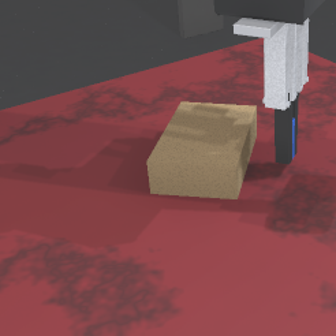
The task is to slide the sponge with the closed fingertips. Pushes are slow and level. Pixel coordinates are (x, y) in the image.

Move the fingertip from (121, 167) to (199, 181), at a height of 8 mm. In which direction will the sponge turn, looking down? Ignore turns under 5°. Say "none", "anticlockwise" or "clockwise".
anticlockwise
